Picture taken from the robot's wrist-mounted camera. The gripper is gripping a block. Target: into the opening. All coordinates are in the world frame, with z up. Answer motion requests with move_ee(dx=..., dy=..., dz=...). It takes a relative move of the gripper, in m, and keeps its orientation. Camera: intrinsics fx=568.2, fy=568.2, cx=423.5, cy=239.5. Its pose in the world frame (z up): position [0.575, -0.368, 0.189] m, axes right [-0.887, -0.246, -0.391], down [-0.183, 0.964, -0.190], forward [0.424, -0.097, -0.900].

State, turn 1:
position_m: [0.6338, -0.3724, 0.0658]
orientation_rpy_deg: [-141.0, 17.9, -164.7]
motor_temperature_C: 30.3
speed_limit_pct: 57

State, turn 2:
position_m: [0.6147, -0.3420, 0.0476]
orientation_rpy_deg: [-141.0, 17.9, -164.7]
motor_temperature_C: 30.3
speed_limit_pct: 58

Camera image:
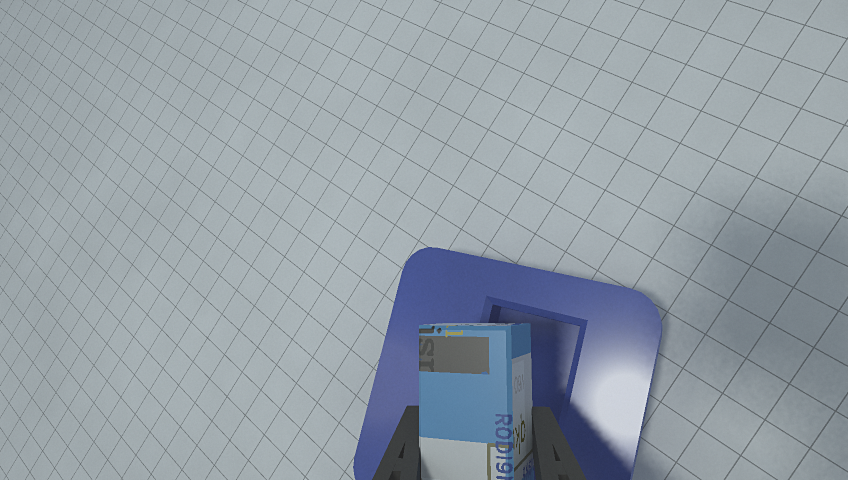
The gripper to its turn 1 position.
move_ee(dx=0.0191, dy=-0.0304, dz=0.0182)
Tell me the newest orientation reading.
[-141.0, 17.9, -164.7]
